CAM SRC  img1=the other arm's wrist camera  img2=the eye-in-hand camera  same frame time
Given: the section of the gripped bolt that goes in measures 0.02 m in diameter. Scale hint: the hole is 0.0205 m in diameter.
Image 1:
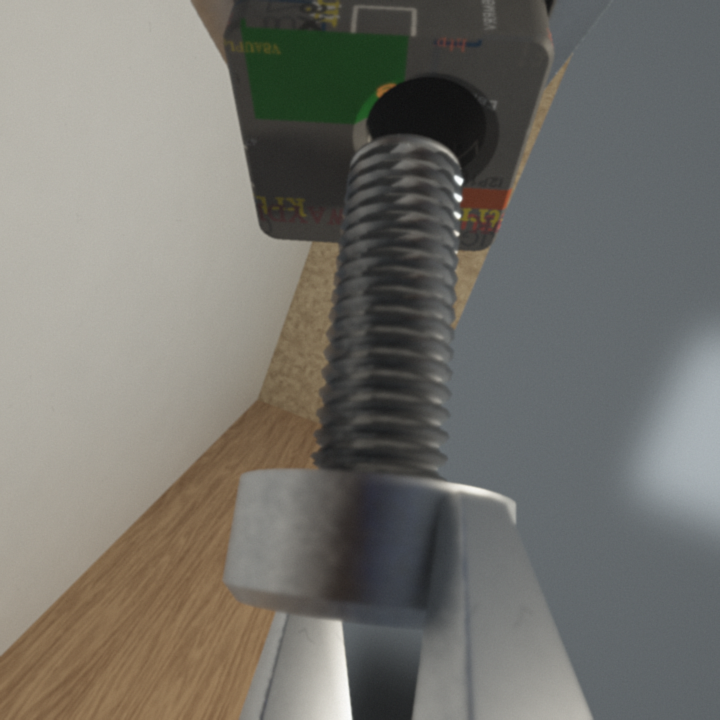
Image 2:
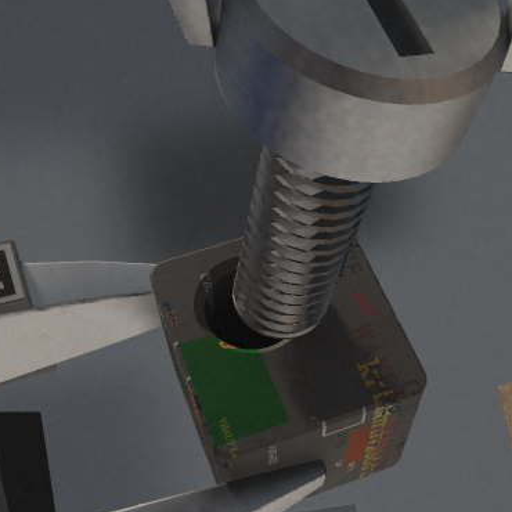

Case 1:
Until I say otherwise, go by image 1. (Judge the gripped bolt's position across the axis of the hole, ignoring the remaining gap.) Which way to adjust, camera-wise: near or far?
Near.

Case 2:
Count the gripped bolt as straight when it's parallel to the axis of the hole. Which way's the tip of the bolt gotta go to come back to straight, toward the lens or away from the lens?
Away

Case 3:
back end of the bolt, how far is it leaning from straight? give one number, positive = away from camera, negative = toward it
+11°

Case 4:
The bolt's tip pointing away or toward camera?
toward

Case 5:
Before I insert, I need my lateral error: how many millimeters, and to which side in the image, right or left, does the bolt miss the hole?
3.3 mm, left

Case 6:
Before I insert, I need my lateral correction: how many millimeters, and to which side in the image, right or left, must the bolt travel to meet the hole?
3.3 mm, right

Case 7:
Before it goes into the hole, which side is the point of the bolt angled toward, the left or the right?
It's angled toward the right.
